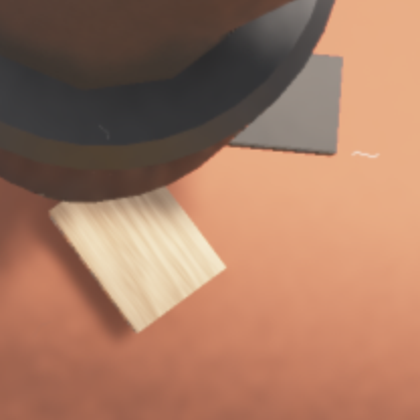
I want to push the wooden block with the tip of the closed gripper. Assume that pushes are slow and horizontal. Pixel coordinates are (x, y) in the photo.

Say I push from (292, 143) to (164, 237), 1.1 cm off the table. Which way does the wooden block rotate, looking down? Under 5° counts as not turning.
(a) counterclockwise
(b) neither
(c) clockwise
c
